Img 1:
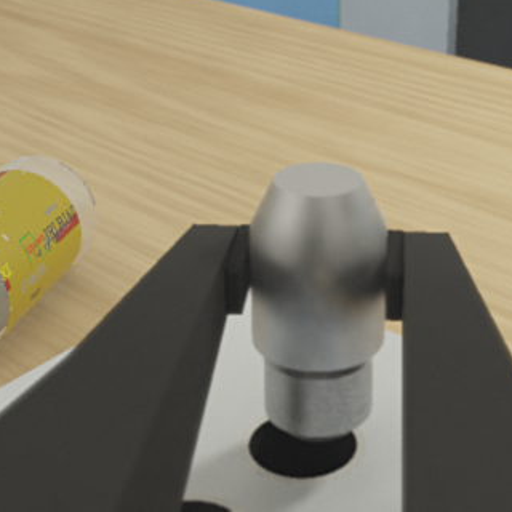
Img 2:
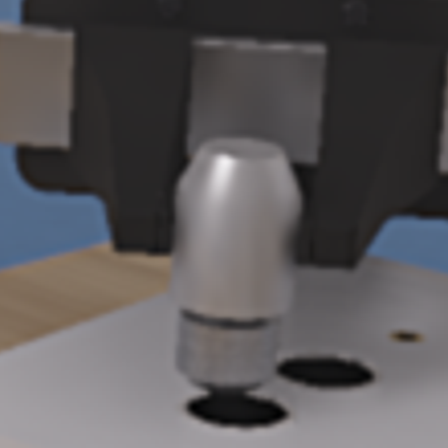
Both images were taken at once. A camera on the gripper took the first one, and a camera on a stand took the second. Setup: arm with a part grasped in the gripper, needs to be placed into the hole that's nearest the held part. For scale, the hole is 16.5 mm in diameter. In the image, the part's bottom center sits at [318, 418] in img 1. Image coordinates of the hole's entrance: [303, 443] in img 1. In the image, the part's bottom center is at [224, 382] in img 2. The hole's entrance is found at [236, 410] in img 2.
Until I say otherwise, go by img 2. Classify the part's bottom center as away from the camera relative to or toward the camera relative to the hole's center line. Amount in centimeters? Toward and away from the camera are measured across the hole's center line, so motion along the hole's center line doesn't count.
Away, 0.01 cm
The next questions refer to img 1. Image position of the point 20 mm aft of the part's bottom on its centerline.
[318, 298]
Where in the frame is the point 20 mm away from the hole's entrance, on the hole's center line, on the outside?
[303, 326]
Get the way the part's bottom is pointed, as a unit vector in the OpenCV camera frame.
[-0.01, 0.96, 0.28]
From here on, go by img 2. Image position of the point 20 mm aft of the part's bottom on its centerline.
[233, 262]
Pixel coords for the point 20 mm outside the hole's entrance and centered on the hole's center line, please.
[244, 291]
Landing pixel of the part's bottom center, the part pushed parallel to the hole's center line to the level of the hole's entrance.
[222, 409]
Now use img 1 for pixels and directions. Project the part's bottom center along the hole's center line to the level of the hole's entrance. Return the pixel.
[318, 445]
